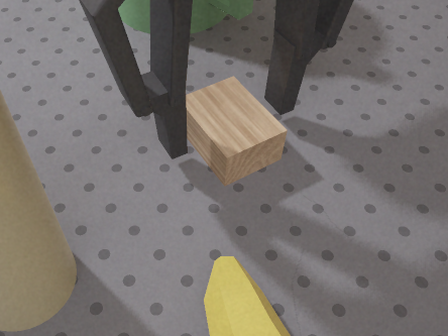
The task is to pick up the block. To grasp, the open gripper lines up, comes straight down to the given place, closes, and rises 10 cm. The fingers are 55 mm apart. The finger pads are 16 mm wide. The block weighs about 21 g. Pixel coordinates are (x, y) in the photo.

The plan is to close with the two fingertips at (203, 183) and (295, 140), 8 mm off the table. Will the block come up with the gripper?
Yes
